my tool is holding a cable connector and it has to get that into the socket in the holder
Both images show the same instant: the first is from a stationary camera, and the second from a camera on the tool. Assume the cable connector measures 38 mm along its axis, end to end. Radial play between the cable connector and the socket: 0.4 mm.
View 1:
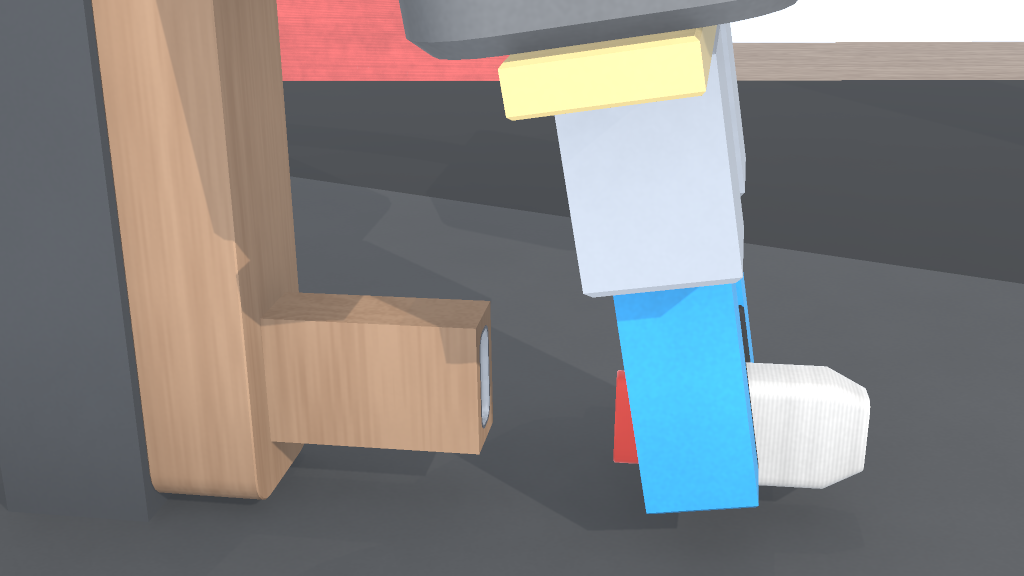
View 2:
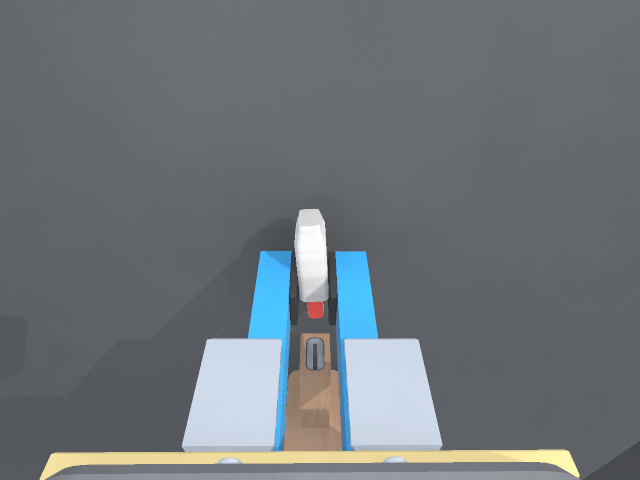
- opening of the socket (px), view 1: [484, 377]
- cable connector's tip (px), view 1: [615, 416]
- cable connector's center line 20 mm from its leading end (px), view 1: [744, 423]
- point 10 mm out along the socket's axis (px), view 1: [547, 380]
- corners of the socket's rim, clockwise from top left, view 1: [487, 323], [489, 412], [482, 430], [479, 339]
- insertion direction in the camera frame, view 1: [-0.99, -0.04, 0.16]
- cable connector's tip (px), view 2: [315, 305]
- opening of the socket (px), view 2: [315, 353]
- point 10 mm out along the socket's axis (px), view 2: [315, 335]
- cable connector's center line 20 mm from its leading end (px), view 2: [312, 262]
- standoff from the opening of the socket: 20.7 mm
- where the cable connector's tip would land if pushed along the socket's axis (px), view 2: [315, 342]
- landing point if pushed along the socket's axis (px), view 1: [485, 409]
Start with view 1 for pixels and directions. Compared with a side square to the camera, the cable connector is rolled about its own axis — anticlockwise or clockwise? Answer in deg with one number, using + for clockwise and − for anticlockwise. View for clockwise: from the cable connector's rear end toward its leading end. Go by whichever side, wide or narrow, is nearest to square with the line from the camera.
-26
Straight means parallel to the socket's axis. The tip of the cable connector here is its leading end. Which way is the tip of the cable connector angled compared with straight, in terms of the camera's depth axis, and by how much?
Toward the camera, 4°
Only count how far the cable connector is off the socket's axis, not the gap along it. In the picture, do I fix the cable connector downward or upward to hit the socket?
Fix it upward in the picture.
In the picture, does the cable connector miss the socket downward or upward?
It misses downward in the picture.
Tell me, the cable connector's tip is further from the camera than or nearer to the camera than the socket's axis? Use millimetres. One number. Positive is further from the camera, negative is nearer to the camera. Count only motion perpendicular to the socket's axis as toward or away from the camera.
2.1
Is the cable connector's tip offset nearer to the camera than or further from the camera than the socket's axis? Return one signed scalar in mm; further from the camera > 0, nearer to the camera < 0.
2.1
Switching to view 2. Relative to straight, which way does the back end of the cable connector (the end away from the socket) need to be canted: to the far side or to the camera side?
Camera side
